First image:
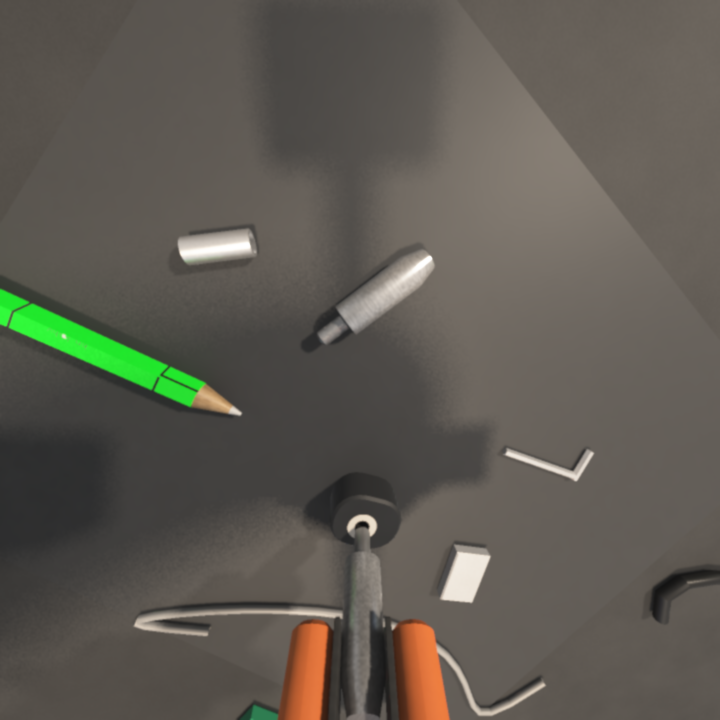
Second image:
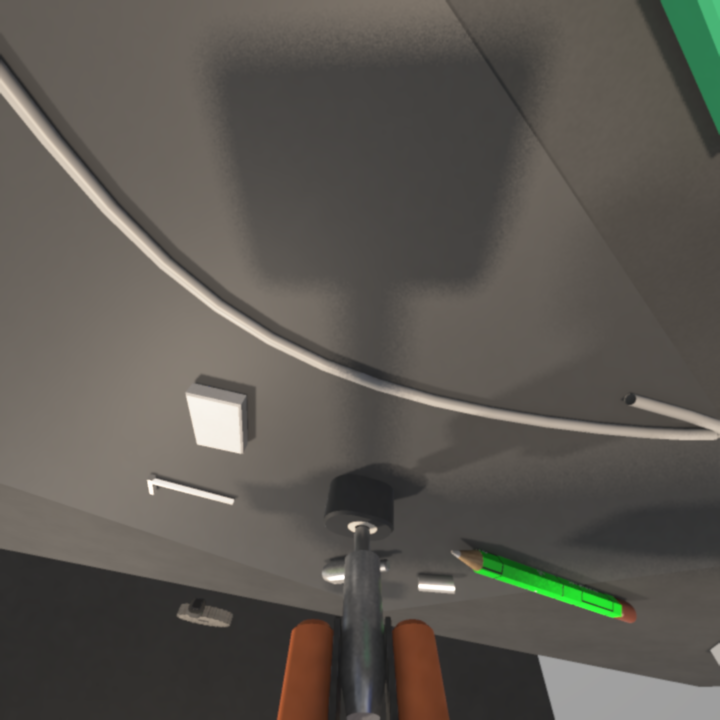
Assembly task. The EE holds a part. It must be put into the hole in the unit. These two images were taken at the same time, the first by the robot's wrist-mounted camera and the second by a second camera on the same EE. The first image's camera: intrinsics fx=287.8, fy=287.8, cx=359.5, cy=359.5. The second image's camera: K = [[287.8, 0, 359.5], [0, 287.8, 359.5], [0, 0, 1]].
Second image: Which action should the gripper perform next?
Swing the part's back end 5° left and 13° to the far side, pivoting on its leading end. Shift the part 0.8 mm to the far side. Then push it straight in.
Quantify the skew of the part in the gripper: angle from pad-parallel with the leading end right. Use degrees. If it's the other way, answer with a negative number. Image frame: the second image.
0
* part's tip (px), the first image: (362, 530)
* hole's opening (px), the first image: (362, 527)
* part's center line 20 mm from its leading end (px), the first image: (362, 593)
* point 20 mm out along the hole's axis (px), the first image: (368, 579)
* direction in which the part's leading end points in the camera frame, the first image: [0.00, -0.44, 0.90]
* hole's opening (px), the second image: (362, 527)
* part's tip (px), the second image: (362, 528)
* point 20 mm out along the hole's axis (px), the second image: (356, 595)
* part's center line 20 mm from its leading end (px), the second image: (362, 592)
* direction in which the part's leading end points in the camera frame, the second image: [0.00, -0.44, 0.90]
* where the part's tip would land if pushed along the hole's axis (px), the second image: (362, 527)
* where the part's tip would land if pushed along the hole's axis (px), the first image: (362, 528)
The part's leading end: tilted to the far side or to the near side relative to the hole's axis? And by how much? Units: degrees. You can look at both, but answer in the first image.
near side, 12°
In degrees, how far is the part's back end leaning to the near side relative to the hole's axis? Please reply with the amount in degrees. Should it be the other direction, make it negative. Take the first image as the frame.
-12
